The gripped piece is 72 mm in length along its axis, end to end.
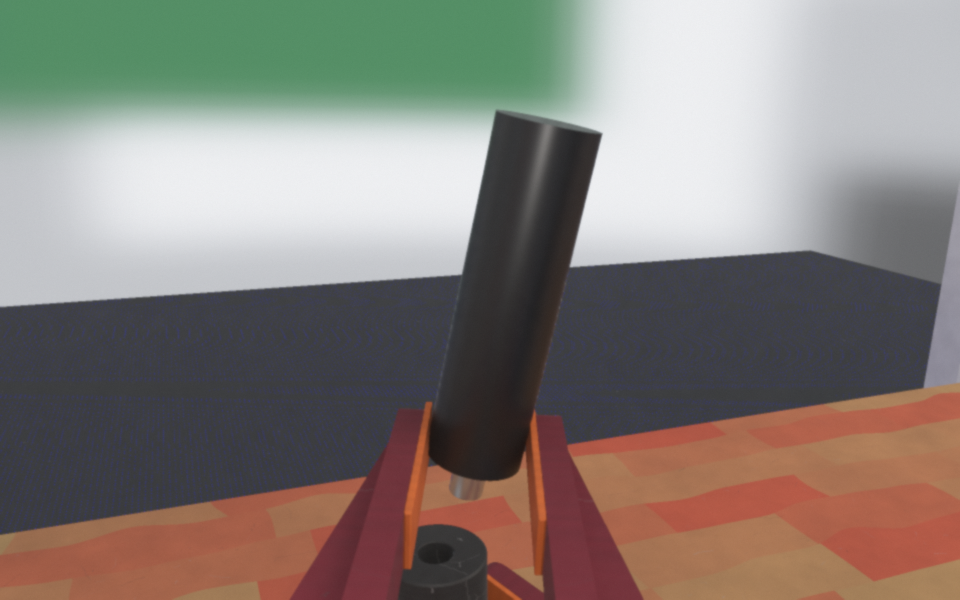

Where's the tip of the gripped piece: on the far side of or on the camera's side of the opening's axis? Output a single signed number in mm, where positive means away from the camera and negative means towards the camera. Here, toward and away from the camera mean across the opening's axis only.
-1.7

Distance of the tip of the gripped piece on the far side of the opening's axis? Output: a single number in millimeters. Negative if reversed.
-1.7

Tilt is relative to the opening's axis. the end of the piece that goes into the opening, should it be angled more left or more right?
right

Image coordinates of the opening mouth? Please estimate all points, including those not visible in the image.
(435, 552)

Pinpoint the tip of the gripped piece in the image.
(465, 491)

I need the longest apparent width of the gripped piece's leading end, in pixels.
34

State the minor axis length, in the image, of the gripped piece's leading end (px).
18

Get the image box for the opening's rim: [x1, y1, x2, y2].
[417, 541, 453, 563]

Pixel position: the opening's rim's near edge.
(435, 563)

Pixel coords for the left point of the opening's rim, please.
(417, 552)

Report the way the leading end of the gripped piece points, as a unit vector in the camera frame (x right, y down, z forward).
[-0.20, 0.94, 0.29]

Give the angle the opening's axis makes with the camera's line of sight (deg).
55

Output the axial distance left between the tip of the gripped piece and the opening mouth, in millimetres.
14.8

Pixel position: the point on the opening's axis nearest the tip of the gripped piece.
(434, 487)

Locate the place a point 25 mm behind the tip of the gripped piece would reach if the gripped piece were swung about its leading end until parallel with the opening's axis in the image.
(464, 373)

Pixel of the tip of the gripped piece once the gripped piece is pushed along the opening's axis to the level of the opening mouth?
(465, 556)
